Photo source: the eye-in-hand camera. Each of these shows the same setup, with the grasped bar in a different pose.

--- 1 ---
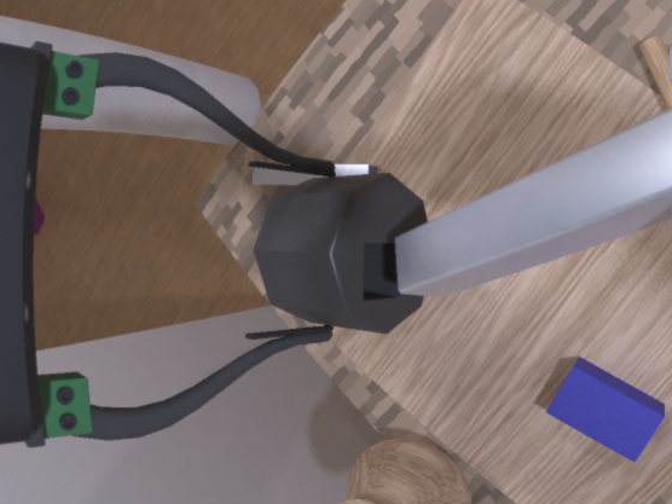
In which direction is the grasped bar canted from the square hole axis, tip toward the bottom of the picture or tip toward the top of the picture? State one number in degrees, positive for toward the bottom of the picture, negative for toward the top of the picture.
16

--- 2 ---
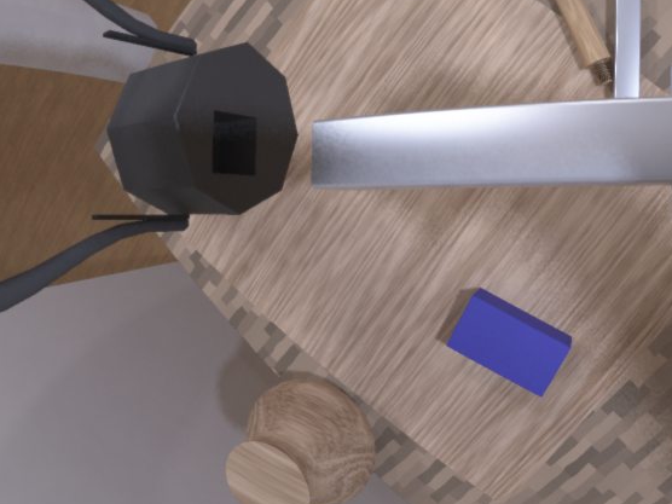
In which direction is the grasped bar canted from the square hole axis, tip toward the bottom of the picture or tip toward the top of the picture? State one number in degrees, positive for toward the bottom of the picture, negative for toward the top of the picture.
0
